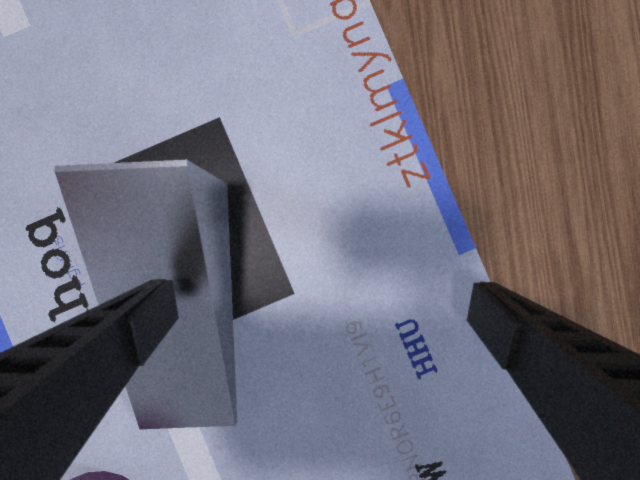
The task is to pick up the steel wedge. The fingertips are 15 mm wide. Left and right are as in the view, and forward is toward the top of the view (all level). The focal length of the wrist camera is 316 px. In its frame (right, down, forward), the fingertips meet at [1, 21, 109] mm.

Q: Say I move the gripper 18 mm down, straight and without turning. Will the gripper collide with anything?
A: Yes
